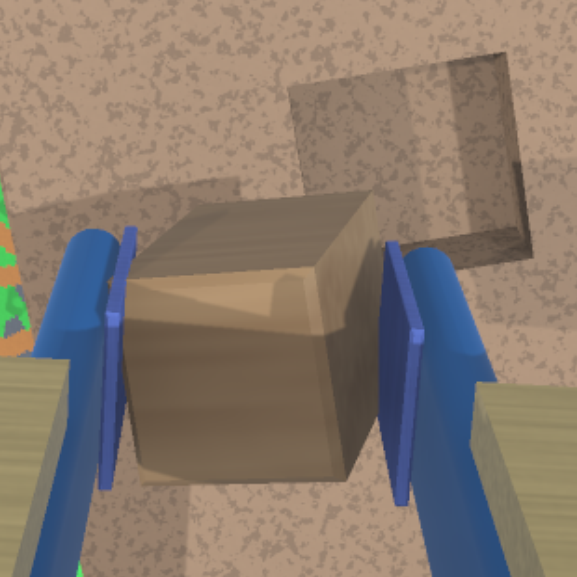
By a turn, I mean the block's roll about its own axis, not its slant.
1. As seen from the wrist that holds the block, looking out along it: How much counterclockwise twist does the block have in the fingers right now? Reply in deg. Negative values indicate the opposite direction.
13

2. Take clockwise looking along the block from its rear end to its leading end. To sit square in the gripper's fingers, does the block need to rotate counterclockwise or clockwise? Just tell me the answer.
clockwise
